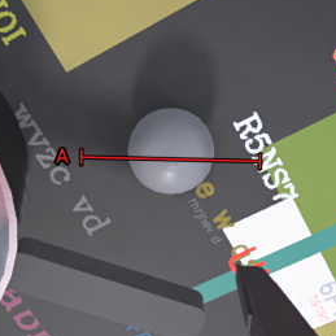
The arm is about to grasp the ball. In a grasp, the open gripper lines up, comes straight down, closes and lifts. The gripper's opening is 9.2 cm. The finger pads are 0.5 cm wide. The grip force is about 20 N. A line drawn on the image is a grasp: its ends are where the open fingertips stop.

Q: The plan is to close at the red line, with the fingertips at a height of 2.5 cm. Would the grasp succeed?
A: Yes.
